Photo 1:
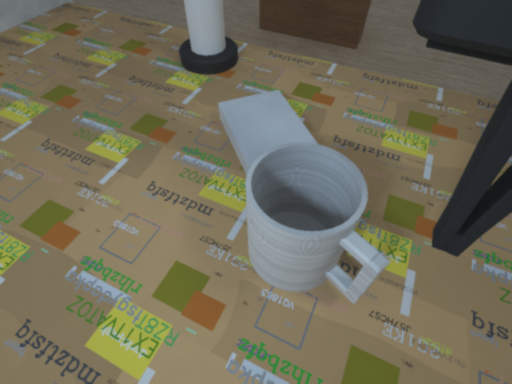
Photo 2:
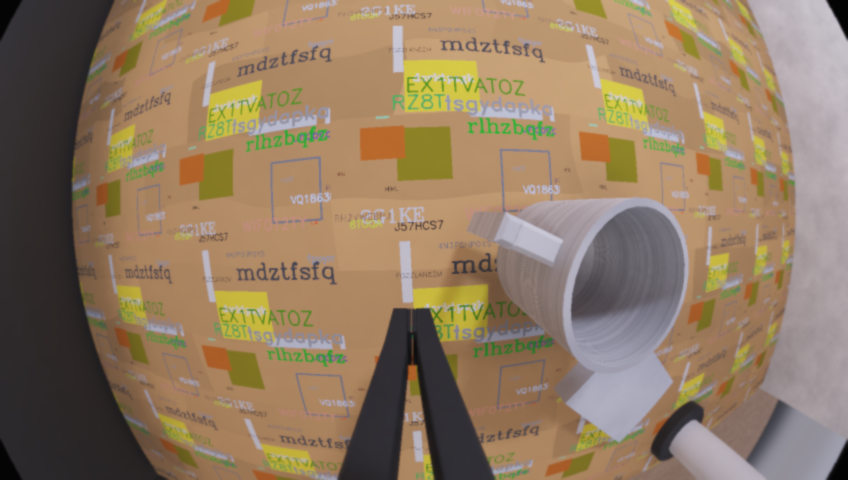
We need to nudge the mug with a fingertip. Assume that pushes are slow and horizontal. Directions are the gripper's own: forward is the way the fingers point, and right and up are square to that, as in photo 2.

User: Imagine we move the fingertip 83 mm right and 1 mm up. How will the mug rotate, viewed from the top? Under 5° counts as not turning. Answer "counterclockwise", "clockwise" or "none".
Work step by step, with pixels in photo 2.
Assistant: The push goes from (411, 325) to (580, 311).
In photo 2, it goes mostly right.
The center of mass is at (570, 265). Projected to the push's height, it's at (595, 274).
The push's line passes below the center of mass.
Pushing right, below the center of mass, turns it counterclockwise.
Answer: counterclockwise

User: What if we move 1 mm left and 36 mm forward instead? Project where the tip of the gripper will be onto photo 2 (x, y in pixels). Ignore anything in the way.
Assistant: (409, 289)

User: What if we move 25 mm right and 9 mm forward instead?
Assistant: (464, 313)
